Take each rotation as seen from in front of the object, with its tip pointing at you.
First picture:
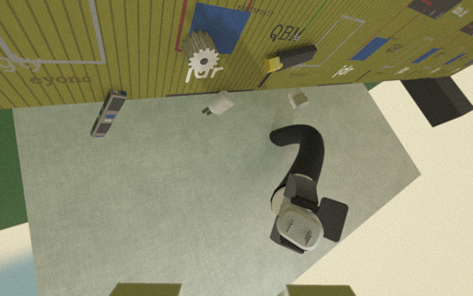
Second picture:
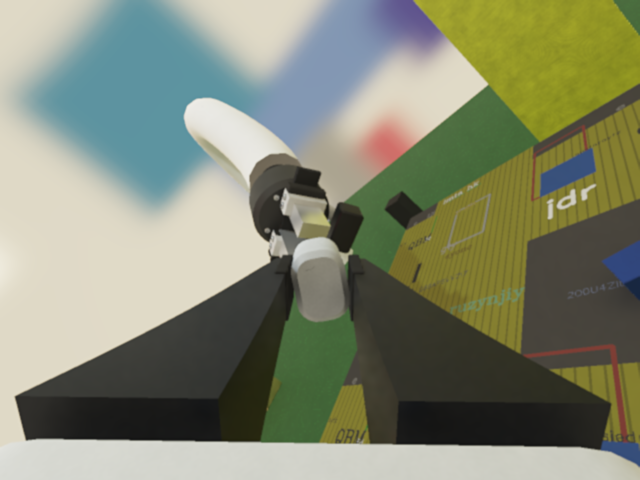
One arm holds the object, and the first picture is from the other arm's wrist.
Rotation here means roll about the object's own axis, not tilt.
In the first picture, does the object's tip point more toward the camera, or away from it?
toward

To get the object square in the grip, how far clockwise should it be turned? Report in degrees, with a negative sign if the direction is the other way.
-10.5
